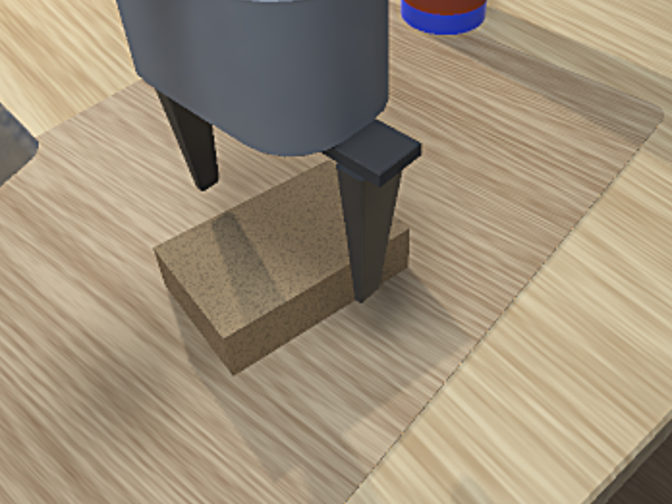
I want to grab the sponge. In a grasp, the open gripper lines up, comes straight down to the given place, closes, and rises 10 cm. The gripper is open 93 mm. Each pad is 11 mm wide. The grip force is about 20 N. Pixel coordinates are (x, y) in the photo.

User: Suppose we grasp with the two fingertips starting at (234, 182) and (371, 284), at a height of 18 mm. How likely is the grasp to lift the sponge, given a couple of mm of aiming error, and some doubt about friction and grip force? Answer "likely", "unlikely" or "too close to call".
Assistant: likely
